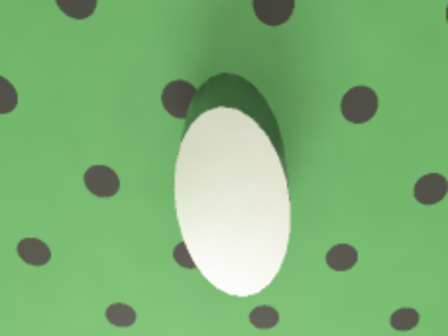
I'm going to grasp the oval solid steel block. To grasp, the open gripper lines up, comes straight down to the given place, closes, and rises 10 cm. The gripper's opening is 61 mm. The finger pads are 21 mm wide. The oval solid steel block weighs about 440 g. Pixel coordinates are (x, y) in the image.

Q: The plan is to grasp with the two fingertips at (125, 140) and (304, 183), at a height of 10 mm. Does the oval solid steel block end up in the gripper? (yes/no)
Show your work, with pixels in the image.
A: Way in: clear.
The fingers overlap it by 20 mm from their tips.
Width at the pads: 38 mm
Once gripped, the pads press on it about 5° from head-on.
Weight: about 440 g
Center of mass: (234, 189), 6 mm horizontally from the middle of where it's gripped
The pads can hold that.
Answer: yes
